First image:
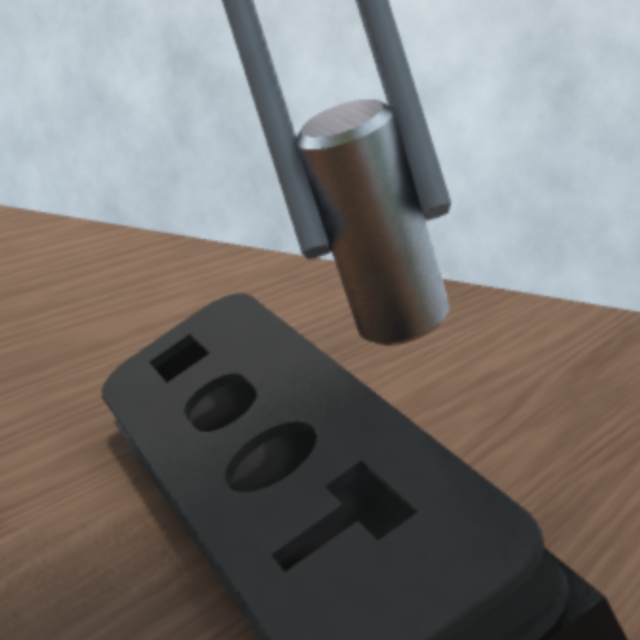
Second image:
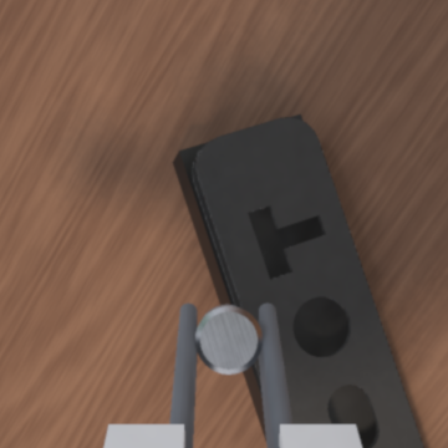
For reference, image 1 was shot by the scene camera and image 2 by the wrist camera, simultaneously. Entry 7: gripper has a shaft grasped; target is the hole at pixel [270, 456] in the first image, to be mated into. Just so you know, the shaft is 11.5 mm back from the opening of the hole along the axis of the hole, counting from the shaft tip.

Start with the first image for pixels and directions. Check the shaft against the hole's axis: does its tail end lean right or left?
Right
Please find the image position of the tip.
[405, 324]
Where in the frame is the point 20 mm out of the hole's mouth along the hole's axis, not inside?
[216, 372]
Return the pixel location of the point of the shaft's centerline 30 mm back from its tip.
[356, 166]
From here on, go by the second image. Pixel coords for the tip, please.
[226, 332]
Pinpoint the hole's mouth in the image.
[322, 327]
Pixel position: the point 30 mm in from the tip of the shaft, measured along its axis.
[228, 338]
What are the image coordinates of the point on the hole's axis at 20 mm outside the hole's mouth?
[343, 329]
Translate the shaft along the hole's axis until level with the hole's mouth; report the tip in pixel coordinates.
[220, 330]
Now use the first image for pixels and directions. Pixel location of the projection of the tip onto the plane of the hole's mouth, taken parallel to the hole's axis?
[432, 374]
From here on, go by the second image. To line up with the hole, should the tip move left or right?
Right
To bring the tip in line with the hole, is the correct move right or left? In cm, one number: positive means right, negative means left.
3.29
